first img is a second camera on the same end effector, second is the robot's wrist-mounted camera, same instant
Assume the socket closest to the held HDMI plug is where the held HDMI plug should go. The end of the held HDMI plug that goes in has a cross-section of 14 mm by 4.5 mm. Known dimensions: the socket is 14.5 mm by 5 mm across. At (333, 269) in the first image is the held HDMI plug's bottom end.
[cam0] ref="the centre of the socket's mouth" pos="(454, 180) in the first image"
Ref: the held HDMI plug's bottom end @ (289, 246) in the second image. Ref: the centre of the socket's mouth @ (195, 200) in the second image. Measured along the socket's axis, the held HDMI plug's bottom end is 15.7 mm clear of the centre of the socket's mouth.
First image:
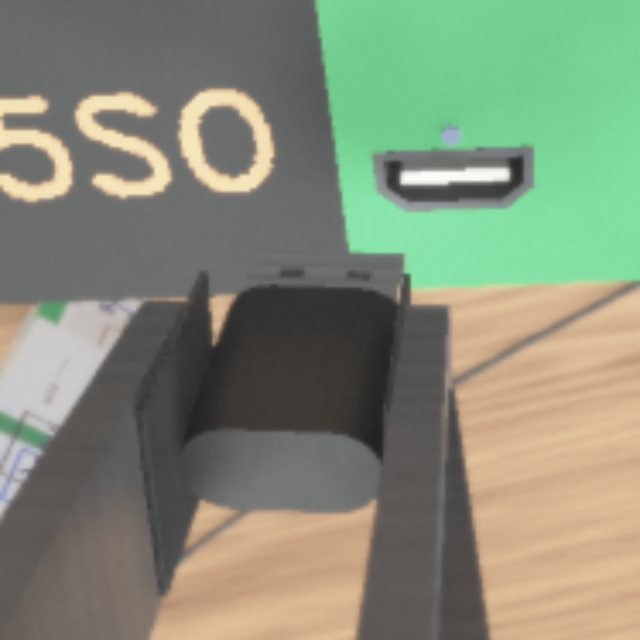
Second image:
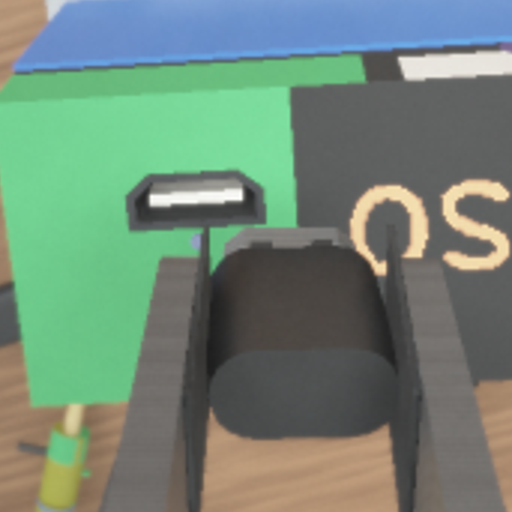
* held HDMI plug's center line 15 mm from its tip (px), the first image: (309, 363)
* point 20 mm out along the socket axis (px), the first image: (449, 285)
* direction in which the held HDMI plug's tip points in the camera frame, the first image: [0.02, -0.60, 0.80]
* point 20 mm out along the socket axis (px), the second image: (181, 274)
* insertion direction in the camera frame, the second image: [-0.01, -0.29, 0.96]
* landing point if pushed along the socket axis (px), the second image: (289, 190)
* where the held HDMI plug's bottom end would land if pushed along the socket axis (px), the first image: (347, 188)

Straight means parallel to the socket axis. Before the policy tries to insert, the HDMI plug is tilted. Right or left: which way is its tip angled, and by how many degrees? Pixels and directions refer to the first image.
Right, 2 degrees

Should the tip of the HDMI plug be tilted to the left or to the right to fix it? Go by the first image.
The tip should be tilted to the left.

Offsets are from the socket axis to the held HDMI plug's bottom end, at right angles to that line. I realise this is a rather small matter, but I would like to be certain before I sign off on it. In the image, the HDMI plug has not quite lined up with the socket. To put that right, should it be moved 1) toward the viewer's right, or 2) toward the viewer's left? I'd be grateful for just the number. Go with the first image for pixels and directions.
1

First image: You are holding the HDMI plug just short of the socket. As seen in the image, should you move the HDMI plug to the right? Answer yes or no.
Yes

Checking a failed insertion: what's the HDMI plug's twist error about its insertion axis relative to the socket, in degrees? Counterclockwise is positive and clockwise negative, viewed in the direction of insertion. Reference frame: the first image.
-4°

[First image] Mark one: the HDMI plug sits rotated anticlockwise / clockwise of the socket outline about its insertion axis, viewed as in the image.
clockwise

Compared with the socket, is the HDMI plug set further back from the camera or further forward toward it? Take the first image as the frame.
Further back

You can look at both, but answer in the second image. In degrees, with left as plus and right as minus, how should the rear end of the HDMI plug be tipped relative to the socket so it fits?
+2°

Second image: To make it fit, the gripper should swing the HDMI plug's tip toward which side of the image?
Right
